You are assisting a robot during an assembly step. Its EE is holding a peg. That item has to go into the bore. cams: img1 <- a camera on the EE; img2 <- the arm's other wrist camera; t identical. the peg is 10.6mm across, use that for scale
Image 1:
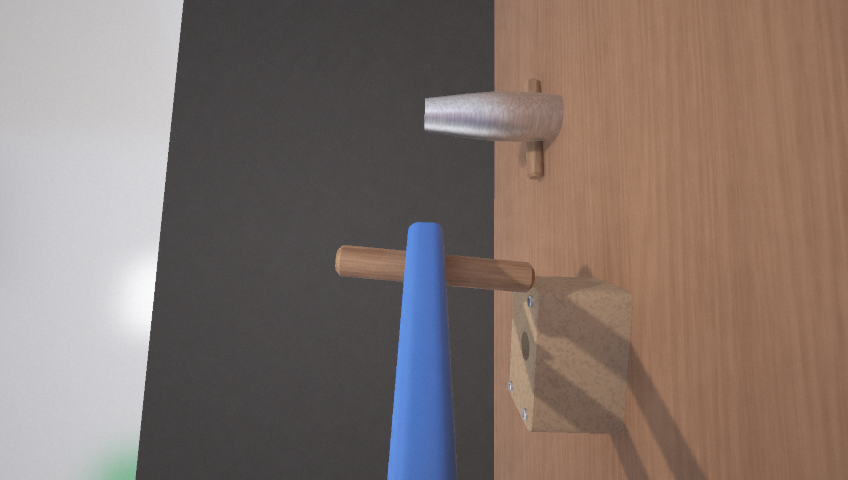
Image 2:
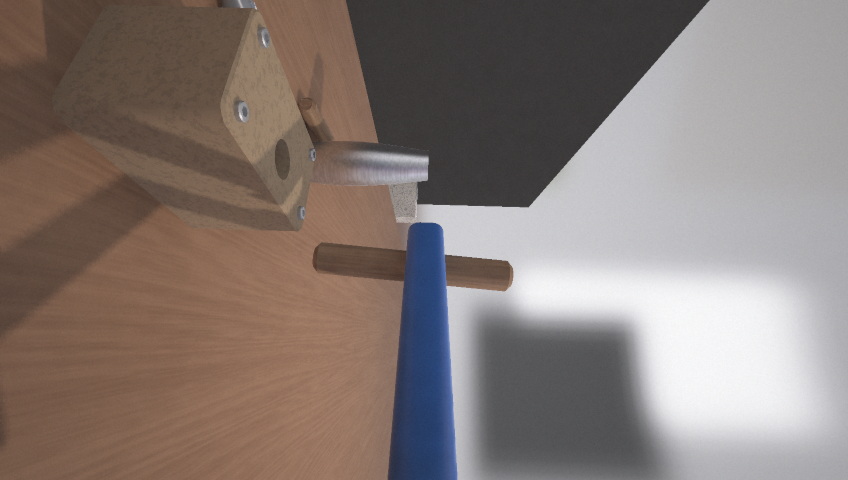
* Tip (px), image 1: (531, 277)
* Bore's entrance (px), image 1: (525, 345)
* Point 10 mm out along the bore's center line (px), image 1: (500, 345)
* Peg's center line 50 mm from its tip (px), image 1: (387, 264)
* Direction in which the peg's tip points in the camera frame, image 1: [0.99, 0.09, 0.05]
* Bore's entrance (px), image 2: (282, 159)
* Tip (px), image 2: (315, 257)
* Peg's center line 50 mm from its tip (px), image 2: (461, 271)
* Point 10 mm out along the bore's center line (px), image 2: (318, 160)
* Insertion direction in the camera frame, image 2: [-1.00, -0.03, 0.01]
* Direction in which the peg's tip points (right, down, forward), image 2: [-0.99, -0.10, -0.04]
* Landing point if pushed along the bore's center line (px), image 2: (303, 256)
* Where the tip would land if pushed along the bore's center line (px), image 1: (543, 278)

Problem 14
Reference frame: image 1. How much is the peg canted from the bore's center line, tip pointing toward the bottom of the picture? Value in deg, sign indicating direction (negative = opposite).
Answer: 3.6

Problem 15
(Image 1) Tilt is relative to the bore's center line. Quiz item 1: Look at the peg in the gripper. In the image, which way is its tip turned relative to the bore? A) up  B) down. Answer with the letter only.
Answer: B

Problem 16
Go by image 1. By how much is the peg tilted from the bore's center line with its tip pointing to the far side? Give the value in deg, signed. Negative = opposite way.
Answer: 3.6

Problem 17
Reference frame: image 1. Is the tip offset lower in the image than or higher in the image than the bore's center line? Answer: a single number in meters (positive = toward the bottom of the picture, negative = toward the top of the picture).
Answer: -0.0248

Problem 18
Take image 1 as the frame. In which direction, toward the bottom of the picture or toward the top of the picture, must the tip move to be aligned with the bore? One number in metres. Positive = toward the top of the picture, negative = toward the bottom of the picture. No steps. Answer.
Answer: -0.0248

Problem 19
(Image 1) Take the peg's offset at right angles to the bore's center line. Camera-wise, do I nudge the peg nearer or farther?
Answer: farther

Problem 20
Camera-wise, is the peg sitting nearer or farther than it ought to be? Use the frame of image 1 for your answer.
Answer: nearer
